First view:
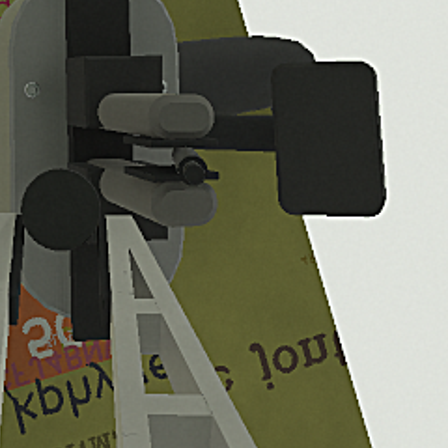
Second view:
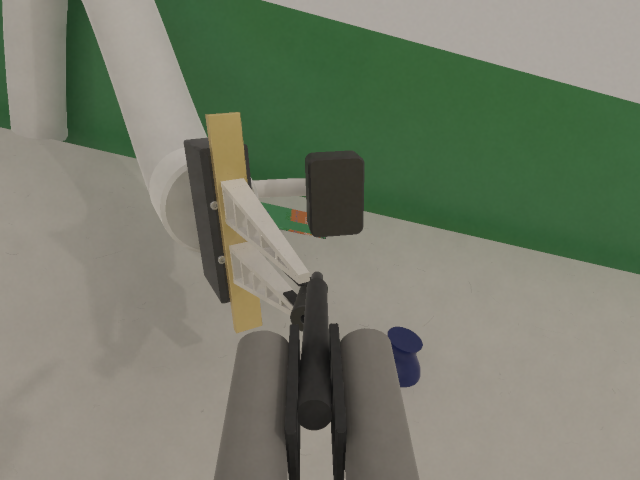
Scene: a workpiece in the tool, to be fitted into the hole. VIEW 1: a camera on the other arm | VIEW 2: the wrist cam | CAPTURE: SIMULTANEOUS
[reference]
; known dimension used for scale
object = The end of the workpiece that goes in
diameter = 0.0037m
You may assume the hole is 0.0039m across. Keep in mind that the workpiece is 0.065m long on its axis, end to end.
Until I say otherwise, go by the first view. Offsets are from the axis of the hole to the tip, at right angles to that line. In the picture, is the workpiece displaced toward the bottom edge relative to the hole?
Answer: No
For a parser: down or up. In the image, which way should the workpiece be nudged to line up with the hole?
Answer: down
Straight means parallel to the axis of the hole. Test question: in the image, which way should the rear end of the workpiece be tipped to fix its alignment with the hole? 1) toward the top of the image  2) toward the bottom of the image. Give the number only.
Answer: 2
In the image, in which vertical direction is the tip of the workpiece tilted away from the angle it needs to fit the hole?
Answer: Down
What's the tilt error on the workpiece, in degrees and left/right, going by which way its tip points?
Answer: 6° left
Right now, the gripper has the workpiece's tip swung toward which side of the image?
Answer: Left
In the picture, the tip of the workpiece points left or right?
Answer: left
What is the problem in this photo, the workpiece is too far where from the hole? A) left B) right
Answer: B
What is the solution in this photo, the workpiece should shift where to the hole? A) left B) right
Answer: A
